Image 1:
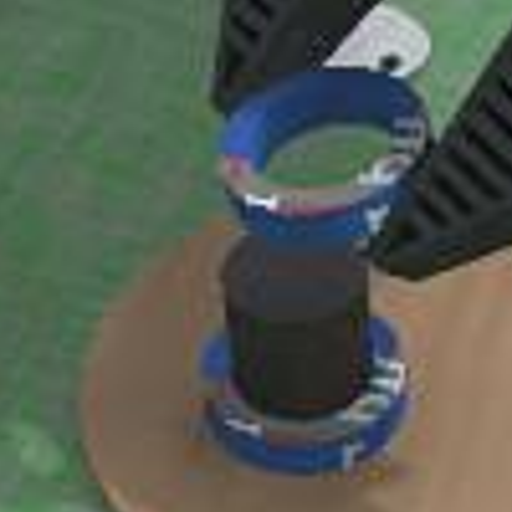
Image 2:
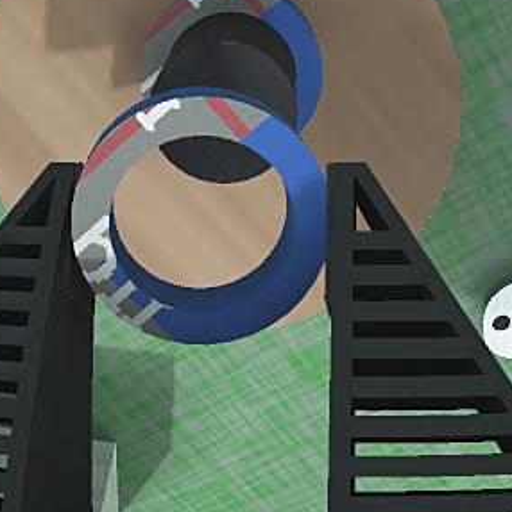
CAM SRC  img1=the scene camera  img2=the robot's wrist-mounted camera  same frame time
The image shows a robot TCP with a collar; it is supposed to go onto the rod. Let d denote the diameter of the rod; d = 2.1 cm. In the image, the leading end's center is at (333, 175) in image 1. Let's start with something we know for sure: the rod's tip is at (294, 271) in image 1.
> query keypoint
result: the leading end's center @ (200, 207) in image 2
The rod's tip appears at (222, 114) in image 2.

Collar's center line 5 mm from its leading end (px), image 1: (326, 149)
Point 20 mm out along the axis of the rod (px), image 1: (285, 171)
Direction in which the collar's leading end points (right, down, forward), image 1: [0.11, 0.67, 0.73]
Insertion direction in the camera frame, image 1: [-0.06, 0.66, 0.75]
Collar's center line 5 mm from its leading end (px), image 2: (201, 220)
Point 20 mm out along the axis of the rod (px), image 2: (211, 166)
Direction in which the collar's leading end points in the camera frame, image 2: [-0.23, -0.24, 0.94]
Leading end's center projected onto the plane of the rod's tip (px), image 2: (210, 159)
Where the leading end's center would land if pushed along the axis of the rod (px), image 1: (340, 258)

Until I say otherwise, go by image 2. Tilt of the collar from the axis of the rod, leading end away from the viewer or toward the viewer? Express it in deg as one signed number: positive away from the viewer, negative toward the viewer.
7.9

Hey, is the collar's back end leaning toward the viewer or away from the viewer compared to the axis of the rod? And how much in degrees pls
7.9° toward

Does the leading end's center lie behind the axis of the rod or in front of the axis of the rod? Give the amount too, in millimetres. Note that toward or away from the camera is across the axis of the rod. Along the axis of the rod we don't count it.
7.0 mm behind

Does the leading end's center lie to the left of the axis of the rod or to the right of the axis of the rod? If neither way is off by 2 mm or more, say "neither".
neither

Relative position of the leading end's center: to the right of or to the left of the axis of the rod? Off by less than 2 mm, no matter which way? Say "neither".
neither

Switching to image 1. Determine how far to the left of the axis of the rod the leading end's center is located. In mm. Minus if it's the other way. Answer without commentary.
-6.7

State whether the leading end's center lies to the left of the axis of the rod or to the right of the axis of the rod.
Right

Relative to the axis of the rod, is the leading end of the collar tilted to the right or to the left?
Right
